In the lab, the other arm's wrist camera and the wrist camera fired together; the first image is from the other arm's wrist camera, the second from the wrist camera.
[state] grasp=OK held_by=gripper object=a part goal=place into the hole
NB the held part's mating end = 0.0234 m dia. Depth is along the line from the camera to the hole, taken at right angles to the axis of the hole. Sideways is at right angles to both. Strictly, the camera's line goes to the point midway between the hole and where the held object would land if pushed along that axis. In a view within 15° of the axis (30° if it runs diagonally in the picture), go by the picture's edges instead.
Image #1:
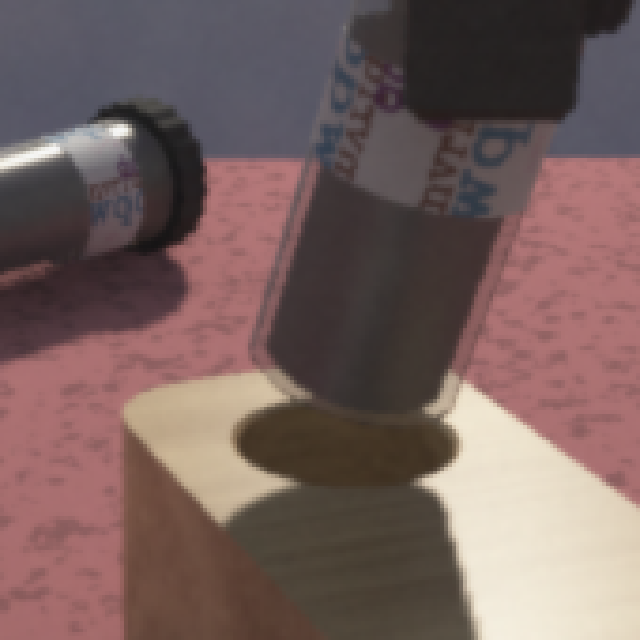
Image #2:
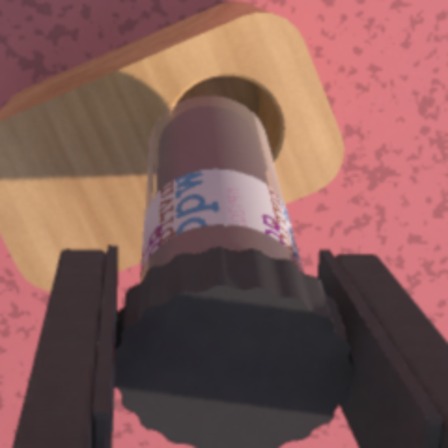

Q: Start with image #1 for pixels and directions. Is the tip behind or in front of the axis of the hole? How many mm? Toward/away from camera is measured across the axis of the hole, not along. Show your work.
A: Image #1: tip at (348, 379), hole at (344, 439)
Image #2: tip at (207, 144), hole at (225, 131)
Let g be the gap along the axis, d the offset away from image #1's camera, and s the offset to the right in image #1
s ≈ 0.2 mm
In image #1 it looks 6.7 mm out along the axis: 0.91 g + 0.4 d = 6.7
In image #2 it looks -4.4 mm across the axis (right is positive): 0.86 d - 0.51 s = -4.4
Solving: g = 9.6 mm, d = -5.0 mm
=> In front, 5.0 mm

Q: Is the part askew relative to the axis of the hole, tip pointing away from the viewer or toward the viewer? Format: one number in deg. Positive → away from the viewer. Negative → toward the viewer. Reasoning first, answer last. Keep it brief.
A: If it were straight, the part would be seen about 68° from end-on
It's seen about 66° from end-on
Its back end leans 68 - 66 = 2° toward the viewer, so its tip points away from the viewer
=> 2

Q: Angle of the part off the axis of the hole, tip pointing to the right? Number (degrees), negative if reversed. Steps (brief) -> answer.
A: Tip at (348, 379)
30 mm back along its center line: (432, 128)
If it were straight, that would be at (360, 114)
The difference has a component of 72.3 px to the right
At about 9.82 px/mm, that's 72.3 / 9.82 = 7.4 mm
Its back end leans asin(7.4 / 30) = 14° that way, so its tip points to the left
=> -14

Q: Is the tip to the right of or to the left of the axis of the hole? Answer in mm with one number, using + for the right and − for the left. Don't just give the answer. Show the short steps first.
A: Tip at (348, 379), hole at (344, 439)
Gap along the axis ≈ 9.5 mm
Pushed straight in, it lands at (345, 457)
Its miss has a component of 1.4 px to the right
Scale that way ≈ 8.95 px/mm
Offset = 1.4 / 8.95 = 0.2 mm
=> 0.2
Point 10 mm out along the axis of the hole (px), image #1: (348, 358)
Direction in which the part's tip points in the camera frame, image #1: [-0.19, 0.84, 0.50]
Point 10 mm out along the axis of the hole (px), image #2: (232, 146)
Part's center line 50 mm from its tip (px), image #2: (229, 363)
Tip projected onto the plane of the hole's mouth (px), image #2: (202, 131)

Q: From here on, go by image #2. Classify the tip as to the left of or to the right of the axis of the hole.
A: Left
